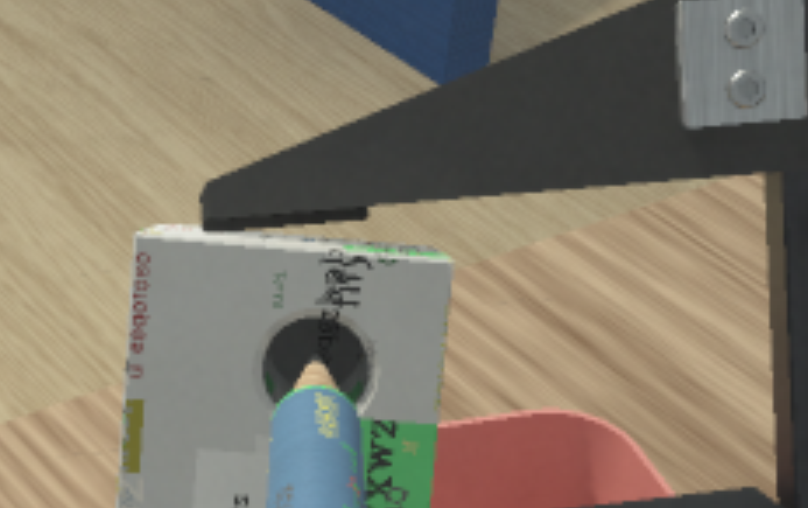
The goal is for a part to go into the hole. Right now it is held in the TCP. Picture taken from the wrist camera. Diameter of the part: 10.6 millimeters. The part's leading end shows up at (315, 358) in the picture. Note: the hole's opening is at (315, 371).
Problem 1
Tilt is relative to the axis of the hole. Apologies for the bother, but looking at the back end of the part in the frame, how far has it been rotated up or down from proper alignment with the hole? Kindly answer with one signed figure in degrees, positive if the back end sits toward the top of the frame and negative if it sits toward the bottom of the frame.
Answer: -13.3°
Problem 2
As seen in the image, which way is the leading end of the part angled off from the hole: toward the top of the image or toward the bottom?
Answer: top
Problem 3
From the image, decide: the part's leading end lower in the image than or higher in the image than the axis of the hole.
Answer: Higher
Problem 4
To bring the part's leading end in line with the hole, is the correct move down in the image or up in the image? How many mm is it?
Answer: Down, 2.7 mm
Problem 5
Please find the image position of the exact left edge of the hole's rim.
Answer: (261, 371)
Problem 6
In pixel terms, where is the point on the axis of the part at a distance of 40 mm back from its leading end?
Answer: (316, 477)
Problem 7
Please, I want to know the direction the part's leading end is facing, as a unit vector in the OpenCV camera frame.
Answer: [0.00, -0.40, 0.92]
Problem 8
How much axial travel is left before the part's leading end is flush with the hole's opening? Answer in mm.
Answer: Unclear when looking along the axis: about 1 to 27 mm. A side view would settle it.
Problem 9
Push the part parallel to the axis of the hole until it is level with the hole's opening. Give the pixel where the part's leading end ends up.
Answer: (315, 351)
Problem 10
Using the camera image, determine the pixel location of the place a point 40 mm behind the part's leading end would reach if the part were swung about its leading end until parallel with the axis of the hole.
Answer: (315, 395)
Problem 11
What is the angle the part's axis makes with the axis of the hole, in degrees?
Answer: 13.3 deg
